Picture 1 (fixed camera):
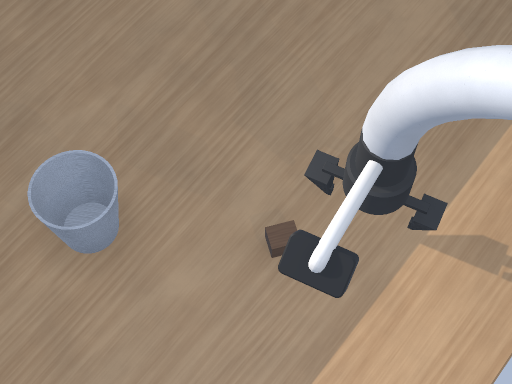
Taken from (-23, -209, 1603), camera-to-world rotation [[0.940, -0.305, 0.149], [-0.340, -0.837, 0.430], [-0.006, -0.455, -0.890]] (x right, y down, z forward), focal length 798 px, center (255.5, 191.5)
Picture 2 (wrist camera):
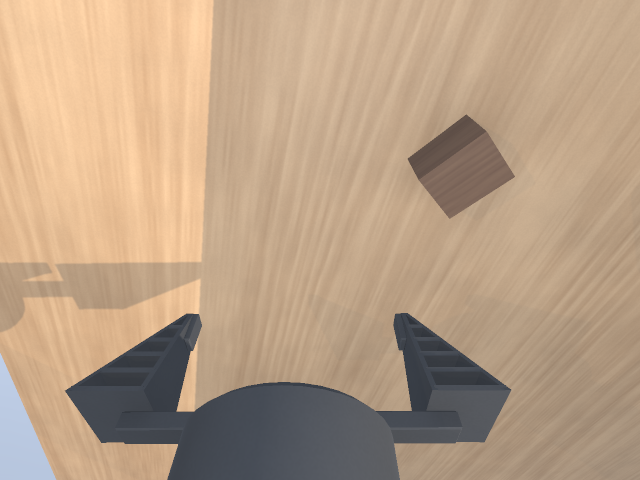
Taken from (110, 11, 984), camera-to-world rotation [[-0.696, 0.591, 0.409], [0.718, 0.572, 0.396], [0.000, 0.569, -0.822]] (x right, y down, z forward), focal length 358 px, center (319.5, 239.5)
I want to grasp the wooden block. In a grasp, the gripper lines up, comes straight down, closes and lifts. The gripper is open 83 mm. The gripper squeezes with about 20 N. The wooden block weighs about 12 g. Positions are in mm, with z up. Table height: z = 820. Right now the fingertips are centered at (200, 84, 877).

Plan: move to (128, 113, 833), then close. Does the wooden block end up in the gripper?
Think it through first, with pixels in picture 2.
Open fingertips: (359, 204) and (532, 204)
Their height above the table: 13 mm
Way in: clear.
The fingers overlap it by 11 mm from their tips.
They meet a corner or a slope.
That's too steep for friction to hold.
Answer: No.

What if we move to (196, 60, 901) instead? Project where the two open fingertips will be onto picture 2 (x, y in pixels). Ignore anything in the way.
(128, 333) and (369, 332)

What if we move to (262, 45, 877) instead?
(50, 345) and (232, 345)

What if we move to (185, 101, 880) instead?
(251, 325) and (447, 325)

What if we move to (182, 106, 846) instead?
(273, 277) and (437, 276)

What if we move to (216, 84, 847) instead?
(199, 291) and (359, 291)

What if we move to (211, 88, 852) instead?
(208, 296) and (373, 295)

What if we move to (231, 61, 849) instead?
(142, 285) and (306, 285)
